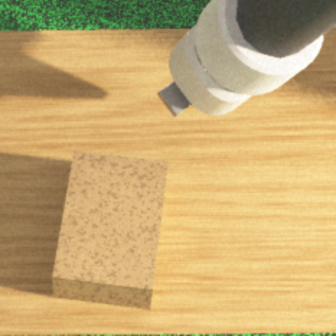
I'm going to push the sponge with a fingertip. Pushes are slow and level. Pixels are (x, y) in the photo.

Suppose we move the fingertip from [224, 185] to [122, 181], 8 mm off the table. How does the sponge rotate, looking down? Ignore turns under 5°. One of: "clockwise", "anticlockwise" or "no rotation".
anticlockwise
